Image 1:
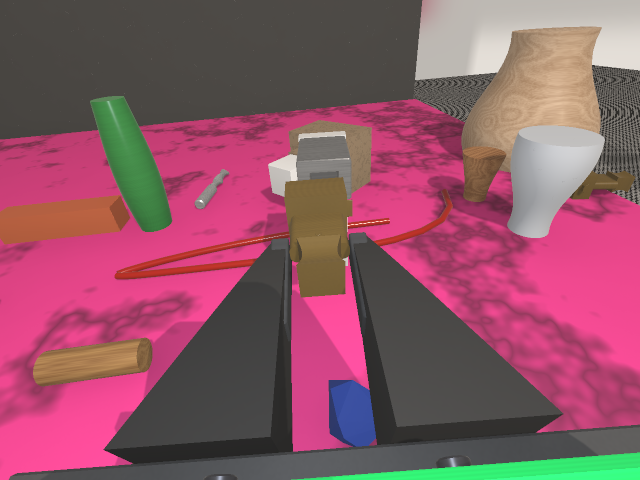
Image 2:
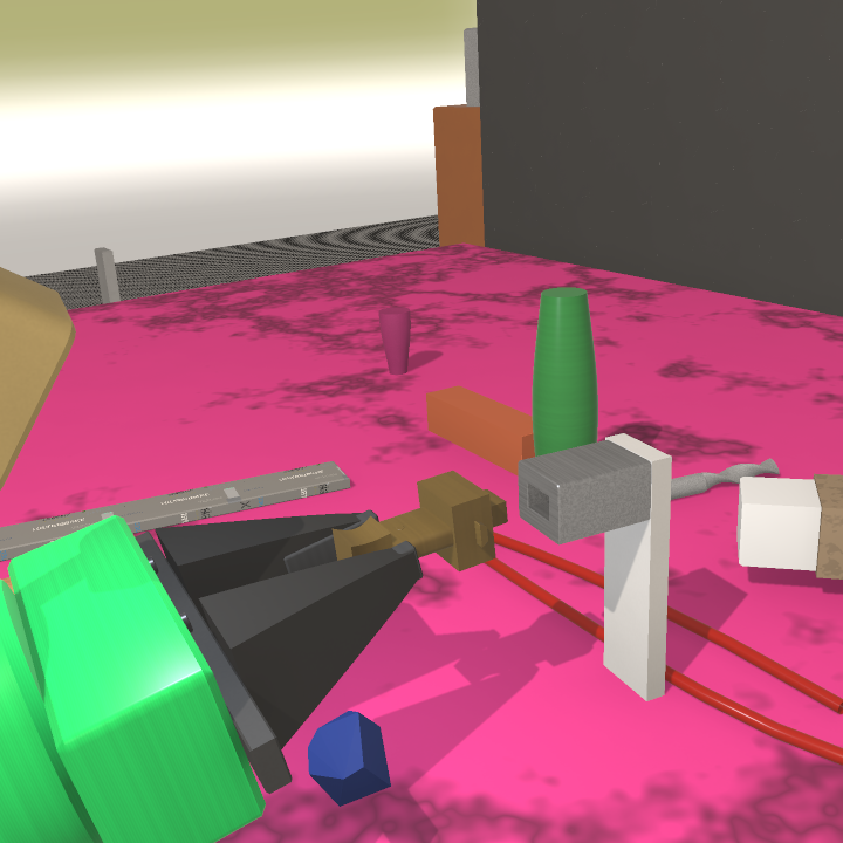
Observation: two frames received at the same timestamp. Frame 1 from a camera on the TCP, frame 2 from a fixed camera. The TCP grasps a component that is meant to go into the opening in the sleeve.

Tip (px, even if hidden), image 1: (315, 192)
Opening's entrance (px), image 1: (324, 181)
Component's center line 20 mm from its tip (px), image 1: (317, 221)
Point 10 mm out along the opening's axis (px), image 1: (325, 191)
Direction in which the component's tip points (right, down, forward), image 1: [-0.05, -0.60, 0.80]
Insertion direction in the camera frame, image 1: [-0.01, -0.55, 0.84]
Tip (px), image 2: (497, 505)
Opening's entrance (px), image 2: (537, 502)
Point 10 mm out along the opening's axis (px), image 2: (507, 509)
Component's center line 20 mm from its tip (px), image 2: (436, 526)
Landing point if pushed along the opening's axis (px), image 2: (530, 496)
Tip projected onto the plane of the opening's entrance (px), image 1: (315, 181)
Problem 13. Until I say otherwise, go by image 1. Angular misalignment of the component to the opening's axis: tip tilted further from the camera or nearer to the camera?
Nearer
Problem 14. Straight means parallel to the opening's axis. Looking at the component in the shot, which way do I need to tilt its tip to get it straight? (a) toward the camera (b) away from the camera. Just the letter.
b
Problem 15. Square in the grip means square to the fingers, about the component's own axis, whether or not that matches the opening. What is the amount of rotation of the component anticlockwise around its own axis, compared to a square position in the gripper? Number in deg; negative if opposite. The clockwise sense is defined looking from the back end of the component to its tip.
0
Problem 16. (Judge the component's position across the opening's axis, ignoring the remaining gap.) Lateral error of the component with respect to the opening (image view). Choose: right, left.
Left
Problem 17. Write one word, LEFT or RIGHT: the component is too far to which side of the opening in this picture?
LEFT
